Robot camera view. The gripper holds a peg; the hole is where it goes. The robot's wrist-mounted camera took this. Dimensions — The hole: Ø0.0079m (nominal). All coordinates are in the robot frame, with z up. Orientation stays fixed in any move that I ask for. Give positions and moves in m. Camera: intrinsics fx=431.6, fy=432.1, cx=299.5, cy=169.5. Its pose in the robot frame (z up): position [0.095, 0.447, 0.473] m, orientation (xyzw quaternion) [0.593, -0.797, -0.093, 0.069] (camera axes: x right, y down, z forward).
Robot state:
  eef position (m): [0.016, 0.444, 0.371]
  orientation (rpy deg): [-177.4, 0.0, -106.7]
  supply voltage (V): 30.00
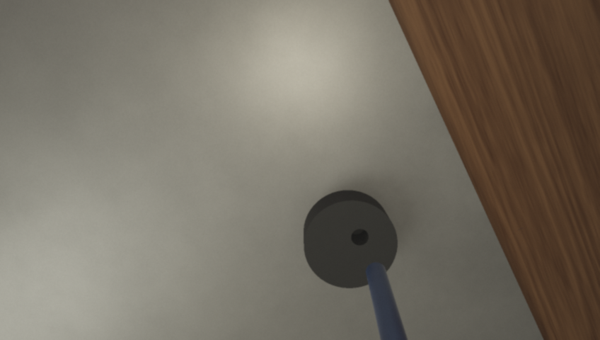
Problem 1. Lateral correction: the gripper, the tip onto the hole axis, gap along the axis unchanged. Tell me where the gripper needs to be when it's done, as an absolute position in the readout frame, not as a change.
[0.016, 0.445, 0.371]
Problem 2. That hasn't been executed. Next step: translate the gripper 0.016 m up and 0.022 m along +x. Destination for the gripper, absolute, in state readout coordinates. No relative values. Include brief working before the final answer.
Now at [0.016, 0.444, 0.371]
Move by [0.022, 0.000, 0.016]
x: 0.016 + 0.022 = 0.038
y: 0.444 + 0.000 = 0.444
z: 0.371 + 0.016 = 0.387
Answer: [0.038, 0.444, 0.387]
